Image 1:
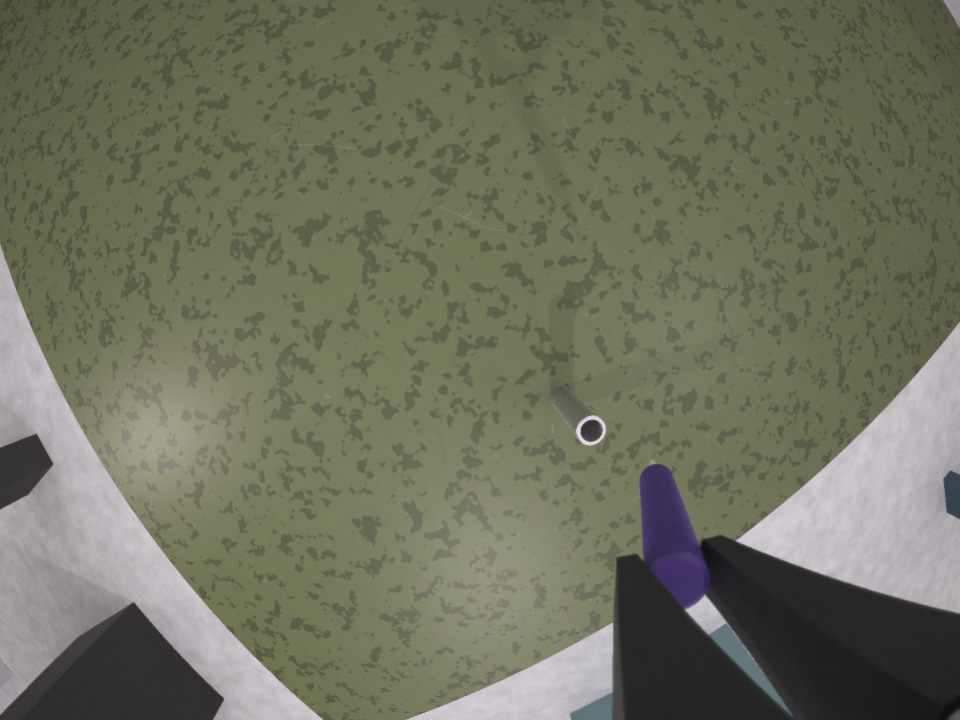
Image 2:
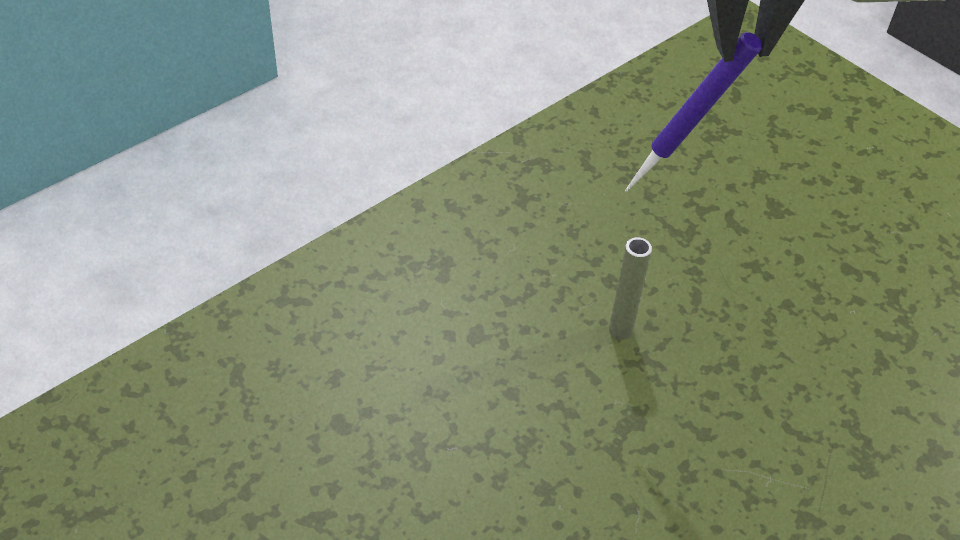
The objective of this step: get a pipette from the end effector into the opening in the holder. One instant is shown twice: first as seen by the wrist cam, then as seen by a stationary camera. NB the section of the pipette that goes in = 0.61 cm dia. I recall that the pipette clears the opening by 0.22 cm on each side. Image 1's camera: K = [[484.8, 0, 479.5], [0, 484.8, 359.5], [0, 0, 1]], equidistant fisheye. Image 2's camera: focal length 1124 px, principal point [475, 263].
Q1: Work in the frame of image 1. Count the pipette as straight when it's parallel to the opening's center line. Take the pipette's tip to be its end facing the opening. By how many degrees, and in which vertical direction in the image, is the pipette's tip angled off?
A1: 9° down

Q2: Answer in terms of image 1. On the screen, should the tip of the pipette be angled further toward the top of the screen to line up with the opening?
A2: Yes
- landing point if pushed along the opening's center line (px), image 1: [618, 430]

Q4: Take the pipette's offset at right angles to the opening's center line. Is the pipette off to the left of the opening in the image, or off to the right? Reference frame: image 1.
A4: It's off to the right.

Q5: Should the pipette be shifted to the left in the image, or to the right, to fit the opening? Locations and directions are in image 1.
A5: It should be shifted to the left.
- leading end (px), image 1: [651, 460]
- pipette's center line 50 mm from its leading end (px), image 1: [659, 492]
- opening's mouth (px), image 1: [591, 430]

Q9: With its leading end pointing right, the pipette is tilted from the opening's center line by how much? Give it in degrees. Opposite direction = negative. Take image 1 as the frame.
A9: +19

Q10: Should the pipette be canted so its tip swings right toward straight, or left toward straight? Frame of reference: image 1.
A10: Left
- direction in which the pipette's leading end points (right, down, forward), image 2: [-0.38, 0.52, 0.76]
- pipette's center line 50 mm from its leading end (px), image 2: [678, 129]
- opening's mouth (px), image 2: [639, 246]
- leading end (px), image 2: [626, 190]
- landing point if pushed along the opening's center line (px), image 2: [615, 248]
